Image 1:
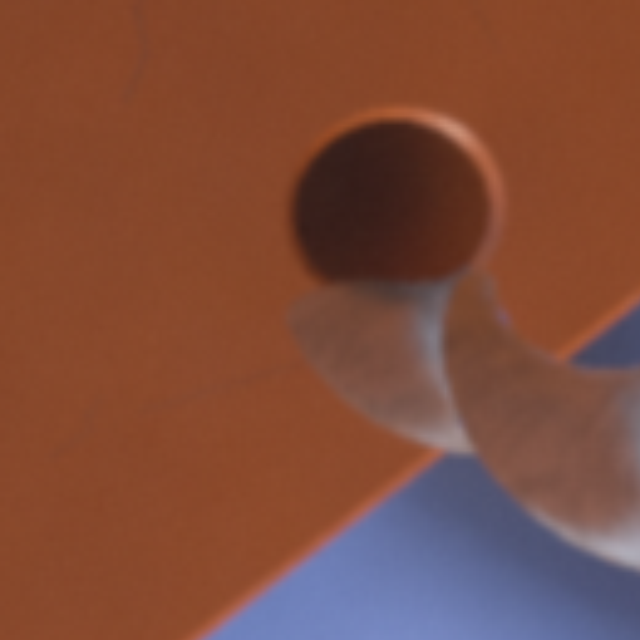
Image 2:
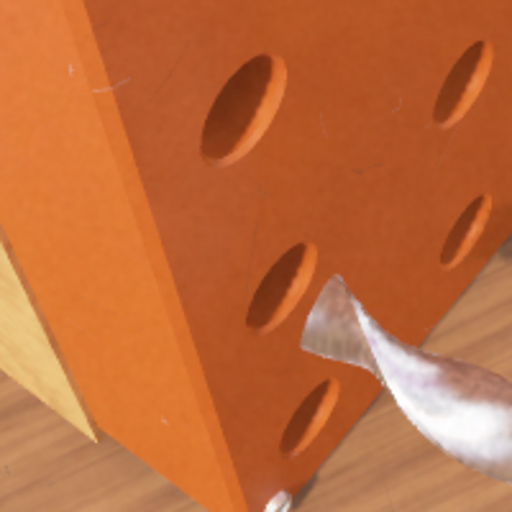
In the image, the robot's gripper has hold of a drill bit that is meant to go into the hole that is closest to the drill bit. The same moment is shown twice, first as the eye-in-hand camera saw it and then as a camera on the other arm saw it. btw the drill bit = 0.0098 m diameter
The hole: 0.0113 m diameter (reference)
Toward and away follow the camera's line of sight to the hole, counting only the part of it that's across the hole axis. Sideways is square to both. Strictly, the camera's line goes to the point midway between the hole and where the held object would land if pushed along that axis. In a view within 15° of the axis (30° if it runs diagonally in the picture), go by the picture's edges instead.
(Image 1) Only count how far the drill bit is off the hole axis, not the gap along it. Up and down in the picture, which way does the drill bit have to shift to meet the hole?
Up
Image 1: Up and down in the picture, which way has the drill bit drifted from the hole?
Down
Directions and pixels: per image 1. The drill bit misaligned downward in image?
Yes
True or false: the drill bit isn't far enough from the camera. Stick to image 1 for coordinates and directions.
True
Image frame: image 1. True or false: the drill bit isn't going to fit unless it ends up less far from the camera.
False
